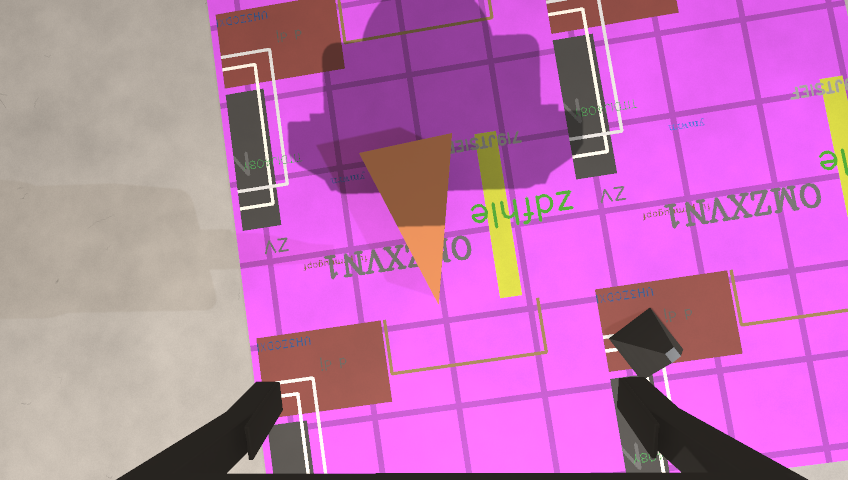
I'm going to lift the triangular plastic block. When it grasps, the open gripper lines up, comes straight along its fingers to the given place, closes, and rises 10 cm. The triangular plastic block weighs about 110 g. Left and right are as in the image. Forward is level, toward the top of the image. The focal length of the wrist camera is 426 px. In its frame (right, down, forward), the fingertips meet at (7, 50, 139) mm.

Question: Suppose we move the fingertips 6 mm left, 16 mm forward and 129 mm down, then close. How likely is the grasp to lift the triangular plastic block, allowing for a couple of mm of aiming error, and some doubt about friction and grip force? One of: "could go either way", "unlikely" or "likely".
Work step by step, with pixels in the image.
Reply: Open fingertips: (350, 305) and (523, 302)
Their height above the table: 23 mm
Way in: clear.
The fingers overlap it by 14 mm from their tips.
Width at the pads: 1 mm
Once gripped, the pads press on it about 15° from head-on.
Weight: about 110 g
Center of mass: (418, 201)
The pads can hold that.
Answer: likely

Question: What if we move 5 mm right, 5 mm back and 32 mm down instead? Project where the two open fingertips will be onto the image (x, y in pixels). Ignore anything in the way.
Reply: (323, 382) and (597, 379)

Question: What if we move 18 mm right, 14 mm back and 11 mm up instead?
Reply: (323, 455) and (696, 453)

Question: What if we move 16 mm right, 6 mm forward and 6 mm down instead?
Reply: (335, 372) and (660, 368)
